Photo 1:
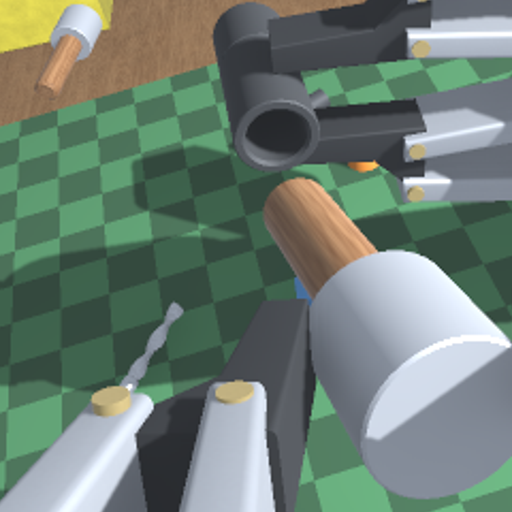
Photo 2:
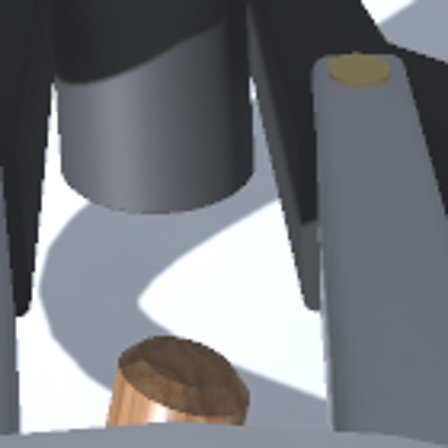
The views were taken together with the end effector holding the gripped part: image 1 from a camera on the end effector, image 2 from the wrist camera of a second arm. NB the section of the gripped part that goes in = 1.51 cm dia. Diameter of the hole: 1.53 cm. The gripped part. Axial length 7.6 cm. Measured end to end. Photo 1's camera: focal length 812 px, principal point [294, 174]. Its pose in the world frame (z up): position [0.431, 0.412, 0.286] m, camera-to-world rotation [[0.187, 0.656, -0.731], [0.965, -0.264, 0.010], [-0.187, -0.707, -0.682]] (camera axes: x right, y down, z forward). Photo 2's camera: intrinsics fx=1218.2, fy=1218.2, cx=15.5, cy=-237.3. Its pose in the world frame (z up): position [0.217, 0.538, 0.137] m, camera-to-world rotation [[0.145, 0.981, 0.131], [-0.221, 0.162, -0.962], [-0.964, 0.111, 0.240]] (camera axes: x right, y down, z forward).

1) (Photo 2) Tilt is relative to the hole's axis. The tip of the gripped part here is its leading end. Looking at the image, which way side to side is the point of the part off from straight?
Right
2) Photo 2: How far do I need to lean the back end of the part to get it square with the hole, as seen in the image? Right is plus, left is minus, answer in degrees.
15°
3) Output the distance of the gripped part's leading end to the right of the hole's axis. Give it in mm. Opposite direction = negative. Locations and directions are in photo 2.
2.0
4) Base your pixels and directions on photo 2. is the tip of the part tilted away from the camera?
yes
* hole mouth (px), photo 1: [277, 138]
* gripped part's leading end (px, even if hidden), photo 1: [293, 206]
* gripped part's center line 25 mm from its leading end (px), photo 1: [331, 257]
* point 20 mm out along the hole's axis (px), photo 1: [291, 188]
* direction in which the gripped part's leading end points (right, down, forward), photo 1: [-0.29, -0.35, 0.89]
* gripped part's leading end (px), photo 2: [187, 361]
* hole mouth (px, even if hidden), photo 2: [157, 166]
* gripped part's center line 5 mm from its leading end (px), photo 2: [178, 404]
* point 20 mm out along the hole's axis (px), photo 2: [167, 331]
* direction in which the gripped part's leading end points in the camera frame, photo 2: [0.19, -0.98, -0.02]
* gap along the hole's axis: 23.8 mm
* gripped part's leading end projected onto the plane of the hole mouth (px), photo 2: [175, 164]
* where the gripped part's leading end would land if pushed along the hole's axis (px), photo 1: [276, 144]
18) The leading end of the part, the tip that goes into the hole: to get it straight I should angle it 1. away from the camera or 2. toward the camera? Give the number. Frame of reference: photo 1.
2
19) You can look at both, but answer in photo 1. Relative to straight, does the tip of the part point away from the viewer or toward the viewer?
away
